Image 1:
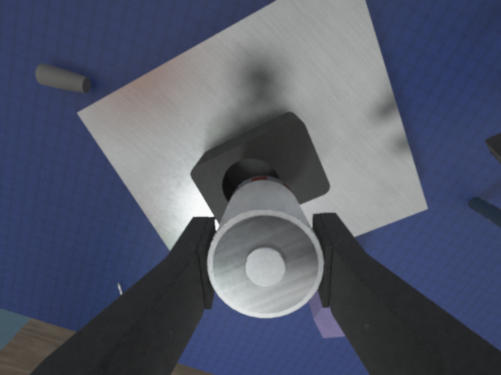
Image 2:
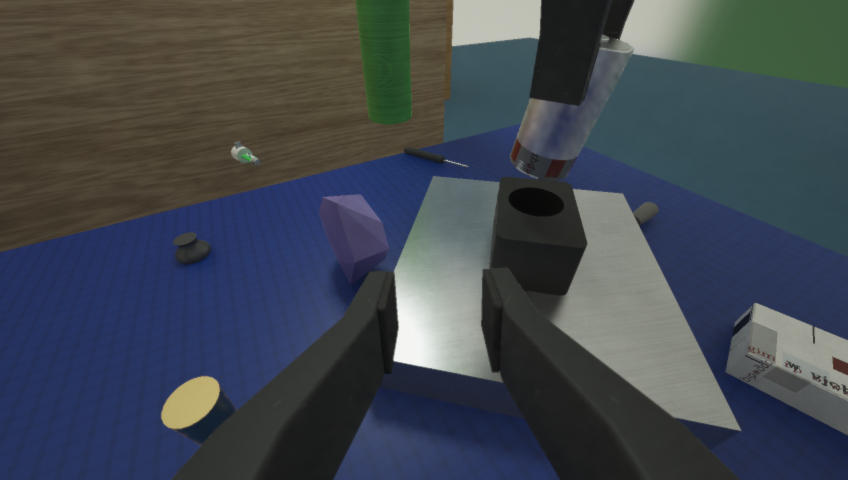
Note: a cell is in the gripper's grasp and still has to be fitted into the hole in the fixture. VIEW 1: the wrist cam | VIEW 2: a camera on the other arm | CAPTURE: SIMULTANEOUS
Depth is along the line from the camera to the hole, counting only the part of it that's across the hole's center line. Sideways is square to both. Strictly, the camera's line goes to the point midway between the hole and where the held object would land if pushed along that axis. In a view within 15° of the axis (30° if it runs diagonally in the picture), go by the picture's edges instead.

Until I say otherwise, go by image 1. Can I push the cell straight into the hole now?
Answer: Not yet. Tilt the cell's rear end 10 deg away from the viewer, pivoting on its tip. Shift the cell 7 mm to the left and 1 mm toward the viewer. Then push it straight in.
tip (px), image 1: (263, 209)
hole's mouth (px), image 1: (251, 186)
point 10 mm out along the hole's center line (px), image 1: (250, 193)
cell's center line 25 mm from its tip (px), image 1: (263, 225)
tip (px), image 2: (538, 164)
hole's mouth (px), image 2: (535, 201)
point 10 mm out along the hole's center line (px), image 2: (539, 187)
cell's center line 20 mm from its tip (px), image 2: (553, 130)
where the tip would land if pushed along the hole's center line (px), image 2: (529, 205)
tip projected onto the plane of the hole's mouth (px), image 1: (262, 189)
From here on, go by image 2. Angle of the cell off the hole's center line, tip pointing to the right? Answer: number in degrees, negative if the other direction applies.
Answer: -10
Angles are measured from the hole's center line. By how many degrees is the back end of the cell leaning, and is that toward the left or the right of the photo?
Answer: 10°, toward the right.
